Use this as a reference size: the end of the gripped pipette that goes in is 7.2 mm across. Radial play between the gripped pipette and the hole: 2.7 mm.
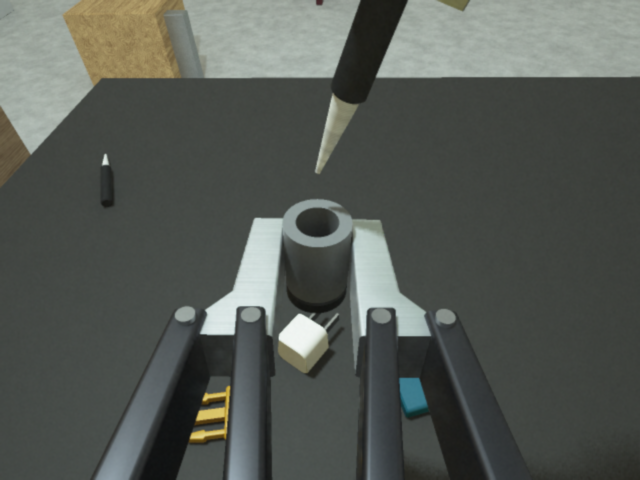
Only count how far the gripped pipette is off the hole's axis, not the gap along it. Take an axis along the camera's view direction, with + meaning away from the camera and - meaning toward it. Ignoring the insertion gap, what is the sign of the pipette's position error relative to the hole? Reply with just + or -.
+
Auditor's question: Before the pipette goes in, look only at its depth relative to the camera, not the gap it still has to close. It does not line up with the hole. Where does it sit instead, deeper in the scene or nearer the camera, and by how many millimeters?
Deeper in the scene, 7.7 mm
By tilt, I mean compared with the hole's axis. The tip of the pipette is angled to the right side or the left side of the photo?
It is angled to the left side.
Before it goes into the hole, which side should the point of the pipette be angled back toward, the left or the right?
It should be angled back toward the right.
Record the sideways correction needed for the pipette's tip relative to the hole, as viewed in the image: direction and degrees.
Right, 17°
